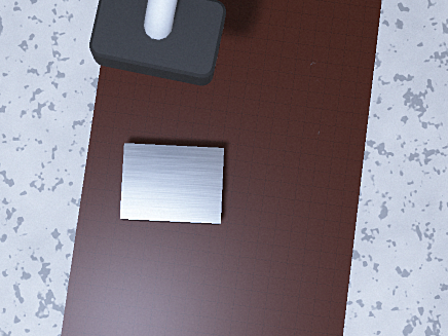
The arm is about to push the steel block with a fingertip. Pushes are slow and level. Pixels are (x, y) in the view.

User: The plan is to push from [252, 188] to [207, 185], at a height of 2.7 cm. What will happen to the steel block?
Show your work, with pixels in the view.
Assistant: In the view, it goes mostly left.
The center of mass is at [172, 185].
The push's line passes through the center of mass.
Pushing left, through the center of mass, slides it with almost no turn.
Answer: It slides along with almost no turn.
